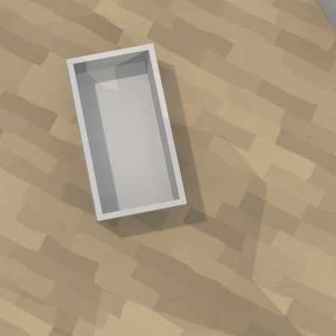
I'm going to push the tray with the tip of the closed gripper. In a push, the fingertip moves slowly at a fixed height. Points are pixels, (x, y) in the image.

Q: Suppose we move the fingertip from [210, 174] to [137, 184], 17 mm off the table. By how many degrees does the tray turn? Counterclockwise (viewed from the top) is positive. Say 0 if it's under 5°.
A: -26
